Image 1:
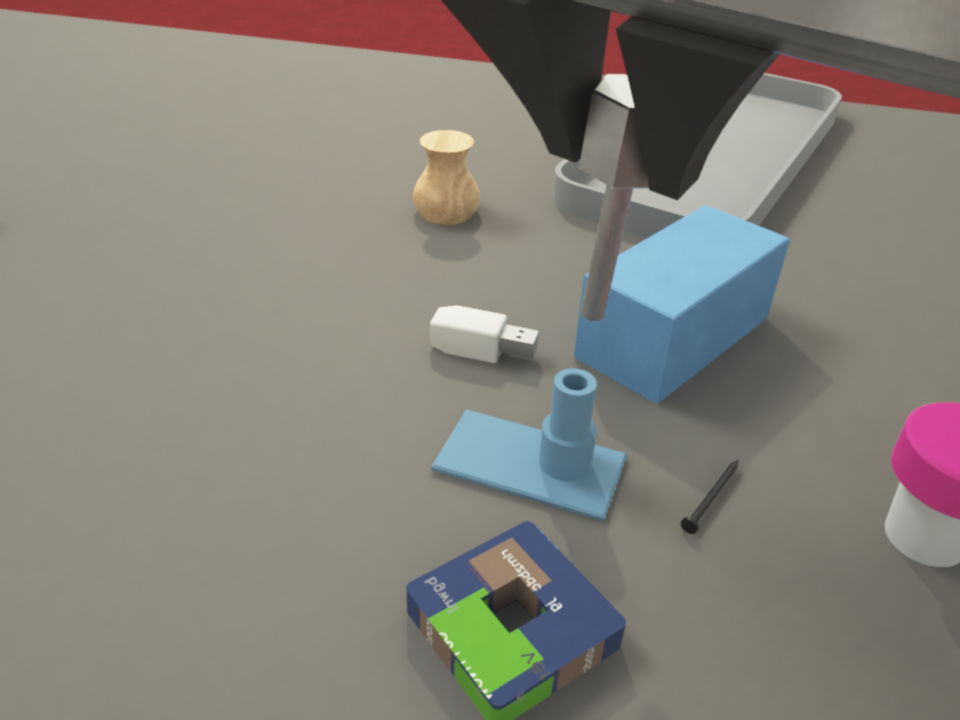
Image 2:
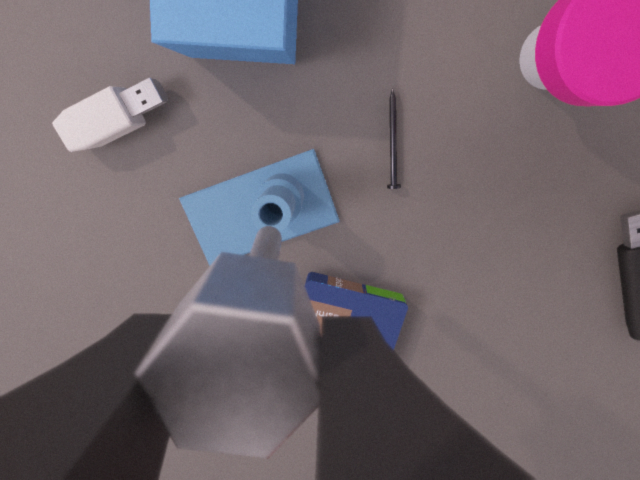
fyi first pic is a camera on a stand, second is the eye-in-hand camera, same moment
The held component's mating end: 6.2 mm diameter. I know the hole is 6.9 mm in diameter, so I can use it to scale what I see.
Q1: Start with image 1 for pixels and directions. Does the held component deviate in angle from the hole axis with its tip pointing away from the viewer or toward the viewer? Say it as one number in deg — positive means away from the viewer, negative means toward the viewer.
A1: 2
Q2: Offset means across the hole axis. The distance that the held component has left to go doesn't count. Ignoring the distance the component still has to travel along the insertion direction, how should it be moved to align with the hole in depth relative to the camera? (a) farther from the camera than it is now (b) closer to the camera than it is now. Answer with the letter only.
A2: a
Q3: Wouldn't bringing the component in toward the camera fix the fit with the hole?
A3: No
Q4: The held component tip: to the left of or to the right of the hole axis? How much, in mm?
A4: right, 2 mm
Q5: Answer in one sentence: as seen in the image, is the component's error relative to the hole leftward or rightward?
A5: Its error is rightward.
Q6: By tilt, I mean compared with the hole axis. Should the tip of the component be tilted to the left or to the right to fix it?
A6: The tip should be tilted to the right.
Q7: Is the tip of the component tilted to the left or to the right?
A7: The tip is tilted to the left.
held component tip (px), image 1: [592, 316]
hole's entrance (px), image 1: [575, 381]
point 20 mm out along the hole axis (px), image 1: [583, 322]
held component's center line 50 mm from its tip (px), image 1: [631, 133]
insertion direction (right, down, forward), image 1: [-0.03, 0.79, 0.61]
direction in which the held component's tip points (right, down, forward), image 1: [-0.09, 0.76, 0.64]
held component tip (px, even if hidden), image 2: [269, 237]
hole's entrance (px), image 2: [271, 214]
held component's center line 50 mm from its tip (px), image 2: [243, 342]
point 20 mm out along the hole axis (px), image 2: [260, 232]
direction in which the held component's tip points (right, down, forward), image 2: [-0.05, -0.28, 0.96]
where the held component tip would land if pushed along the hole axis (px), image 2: [279, 215]
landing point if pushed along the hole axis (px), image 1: [582, 386]
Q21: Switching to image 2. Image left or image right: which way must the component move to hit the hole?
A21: Image left
